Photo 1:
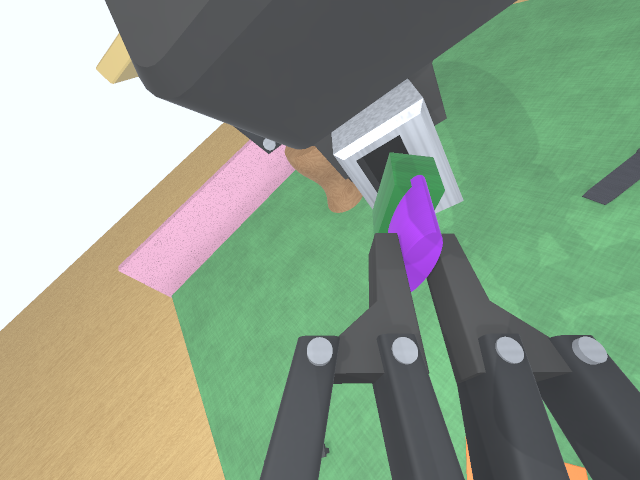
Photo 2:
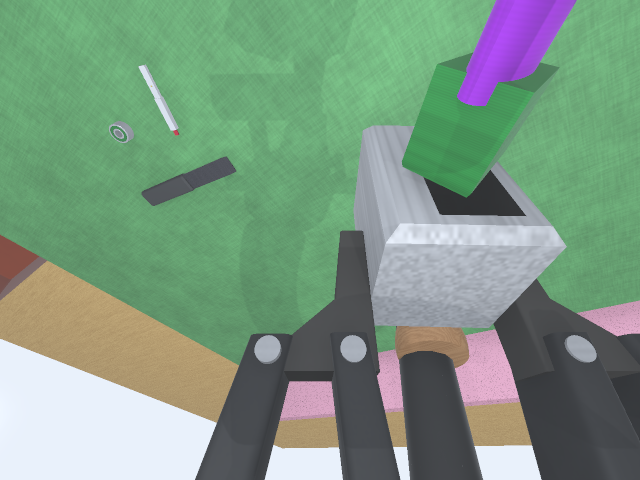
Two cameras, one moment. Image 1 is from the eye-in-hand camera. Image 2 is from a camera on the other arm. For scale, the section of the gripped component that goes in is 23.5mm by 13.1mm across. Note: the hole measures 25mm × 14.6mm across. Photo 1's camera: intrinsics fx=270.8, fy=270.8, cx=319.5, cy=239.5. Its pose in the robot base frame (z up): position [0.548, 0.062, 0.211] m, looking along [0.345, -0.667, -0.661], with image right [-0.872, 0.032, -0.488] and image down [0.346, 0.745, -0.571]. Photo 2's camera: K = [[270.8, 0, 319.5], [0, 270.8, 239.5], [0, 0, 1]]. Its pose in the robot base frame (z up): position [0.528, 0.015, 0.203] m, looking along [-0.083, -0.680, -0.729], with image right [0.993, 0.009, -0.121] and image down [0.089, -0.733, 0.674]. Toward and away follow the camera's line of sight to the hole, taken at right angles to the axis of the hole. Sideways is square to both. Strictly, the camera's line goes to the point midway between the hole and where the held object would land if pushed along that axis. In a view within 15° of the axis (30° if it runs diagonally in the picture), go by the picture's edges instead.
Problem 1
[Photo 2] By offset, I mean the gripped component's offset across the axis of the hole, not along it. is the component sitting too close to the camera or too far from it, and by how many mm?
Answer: too far from the camera, 1.8 mm
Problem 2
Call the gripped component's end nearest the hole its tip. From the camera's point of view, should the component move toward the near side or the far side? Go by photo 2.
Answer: Toward the near side.
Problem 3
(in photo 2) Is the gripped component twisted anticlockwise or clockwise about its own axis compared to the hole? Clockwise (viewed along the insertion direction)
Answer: Clockwise
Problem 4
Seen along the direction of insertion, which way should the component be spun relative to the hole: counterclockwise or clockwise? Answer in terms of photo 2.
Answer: It should be spun counterclockwise.
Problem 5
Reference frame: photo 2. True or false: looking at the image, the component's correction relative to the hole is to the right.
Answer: True
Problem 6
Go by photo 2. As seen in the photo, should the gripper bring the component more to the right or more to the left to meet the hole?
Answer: It should bring it more to the right.
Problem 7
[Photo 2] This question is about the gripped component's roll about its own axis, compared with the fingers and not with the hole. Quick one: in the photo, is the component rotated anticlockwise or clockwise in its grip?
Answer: It's rotated clockwise in its grip.
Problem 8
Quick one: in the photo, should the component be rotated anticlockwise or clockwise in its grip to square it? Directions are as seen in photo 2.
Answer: It should be rotated anticlockwise in its grip.
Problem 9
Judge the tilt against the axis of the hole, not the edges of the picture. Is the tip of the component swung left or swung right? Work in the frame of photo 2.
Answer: It's swung left.
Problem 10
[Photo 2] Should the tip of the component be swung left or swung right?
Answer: It should be swung right.
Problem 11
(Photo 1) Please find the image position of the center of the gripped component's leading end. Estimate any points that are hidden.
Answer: [399, 184]
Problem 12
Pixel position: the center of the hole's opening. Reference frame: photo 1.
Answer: [393, 177]
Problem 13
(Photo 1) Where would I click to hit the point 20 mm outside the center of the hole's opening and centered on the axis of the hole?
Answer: [408, 216]
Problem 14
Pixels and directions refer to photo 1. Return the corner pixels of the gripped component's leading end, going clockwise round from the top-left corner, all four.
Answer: [389, 152], [430, 156], [407, 211], [373, 207]
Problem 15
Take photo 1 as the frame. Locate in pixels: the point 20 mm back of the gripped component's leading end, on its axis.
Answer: [407, 228]
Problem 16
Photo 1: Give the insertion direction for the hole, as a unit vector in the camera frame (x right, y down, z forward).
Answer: [-0.01, -0.72, 0.70]
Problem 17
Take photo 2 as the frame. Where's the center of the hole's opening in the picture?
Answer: [458, 175]
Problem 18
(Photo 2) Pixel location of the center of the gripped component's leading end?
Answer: [455, 160]
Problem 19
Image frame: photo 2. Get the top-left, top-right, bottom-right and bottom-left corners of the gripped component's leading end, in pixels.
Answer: [402, 166], [447, 134], [500, 155], [466, 197]
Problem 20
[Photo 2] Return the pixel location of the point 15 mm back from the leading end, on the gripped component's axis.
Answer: [497, 78]
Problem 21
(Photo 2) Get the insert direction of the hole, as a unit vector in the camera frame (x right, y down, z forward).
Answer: [0.00, 0.70, 0.71]
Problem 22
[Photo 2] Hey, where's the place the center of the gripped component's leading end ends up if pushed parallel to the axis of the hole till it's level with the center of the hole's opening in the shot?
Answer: [451, 168]
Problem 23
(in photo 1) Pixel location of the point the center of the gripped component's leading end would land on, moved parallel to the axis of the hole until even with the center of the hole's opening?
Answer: [398, 181]
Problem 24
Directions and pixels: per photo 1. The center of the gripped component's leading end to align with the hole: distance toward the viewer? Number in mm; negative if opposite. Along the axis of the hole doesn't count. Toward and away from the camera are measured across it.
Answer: +2.3
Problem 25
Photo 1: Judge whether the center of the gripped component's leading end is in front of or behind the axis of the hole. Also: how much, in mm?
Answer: 2.3 mm behind
